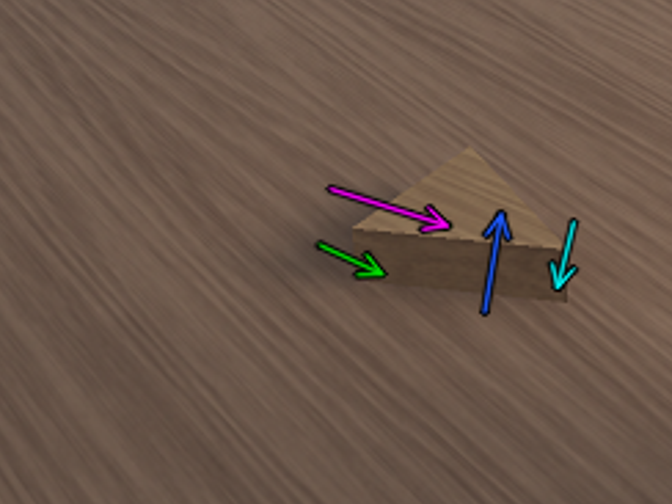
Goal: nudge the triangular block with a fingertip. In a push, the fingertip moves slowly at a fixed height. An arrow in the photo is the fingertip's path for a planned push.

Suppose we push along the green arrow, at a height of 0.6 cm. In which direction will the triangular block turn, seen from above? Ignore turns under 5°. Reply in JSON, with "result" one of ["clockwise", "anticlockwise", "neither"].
{"result": "anticlockwise"}
